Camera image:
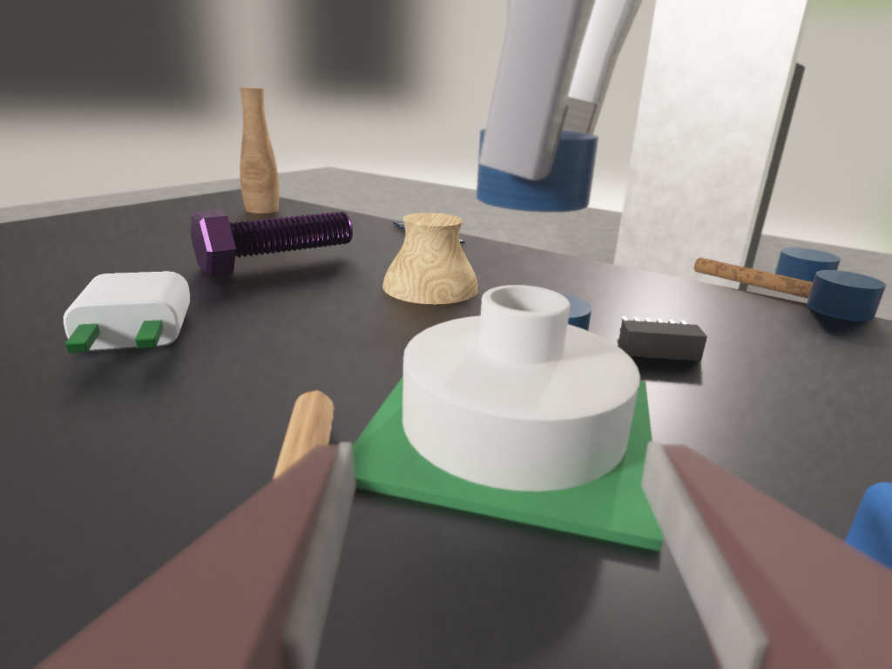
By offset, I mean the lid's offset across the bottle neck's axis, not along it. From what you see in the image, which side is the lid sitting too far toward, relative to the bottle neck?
The left
